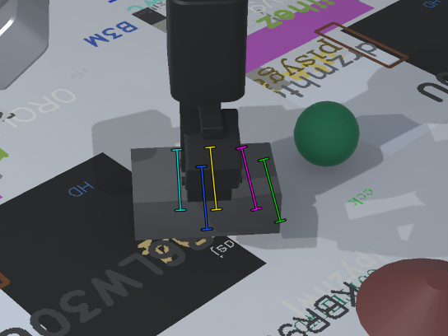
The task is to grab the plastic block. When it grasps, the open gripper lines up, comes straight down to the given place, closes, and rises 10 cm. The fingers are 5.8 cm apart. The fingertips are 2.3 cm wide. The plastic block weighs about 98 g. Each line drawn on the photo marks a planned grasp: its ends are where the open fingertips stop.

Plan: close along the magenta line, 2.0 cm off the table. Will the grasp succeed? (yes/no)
yes
